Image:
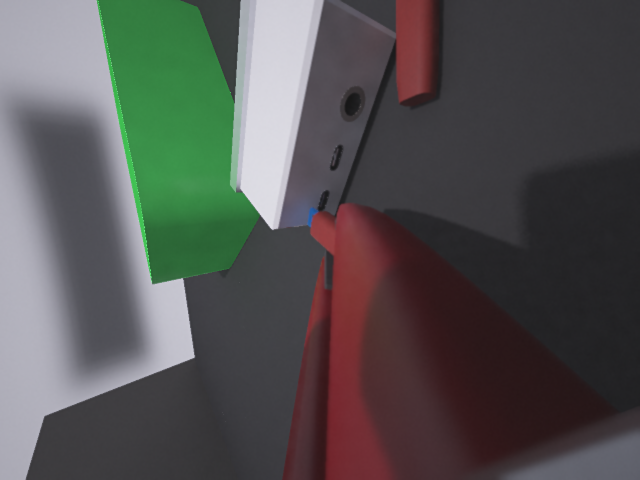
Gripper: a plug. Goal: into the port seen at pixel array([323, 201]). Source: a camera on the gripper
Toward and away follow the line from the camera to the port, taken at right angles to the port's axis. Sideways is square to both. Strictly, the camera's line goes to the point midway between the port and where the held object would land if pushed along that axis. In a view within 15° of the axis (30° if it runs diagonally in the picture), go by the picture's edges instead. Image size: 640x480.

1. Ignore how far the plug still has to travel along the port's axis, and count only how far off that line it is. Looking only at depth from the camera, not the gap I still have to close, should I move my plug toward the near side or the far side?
Toward the far side.
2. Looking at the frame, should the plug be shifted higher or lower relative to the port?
Higher
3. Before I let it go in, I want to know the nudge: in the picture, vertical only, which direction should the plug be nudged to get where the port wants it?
Up
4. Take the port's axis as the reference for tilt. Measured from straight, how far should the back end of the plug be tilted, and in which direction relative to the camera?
8°, away from the camera
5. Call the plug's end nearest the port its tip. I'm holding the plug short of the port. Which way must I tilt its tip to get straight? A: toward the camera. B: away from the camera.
A
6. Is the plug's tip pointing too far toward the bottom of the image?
Yes
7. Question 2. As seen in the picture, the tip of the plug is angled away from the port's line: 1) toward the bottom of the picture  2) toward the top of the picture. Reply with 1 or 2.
1
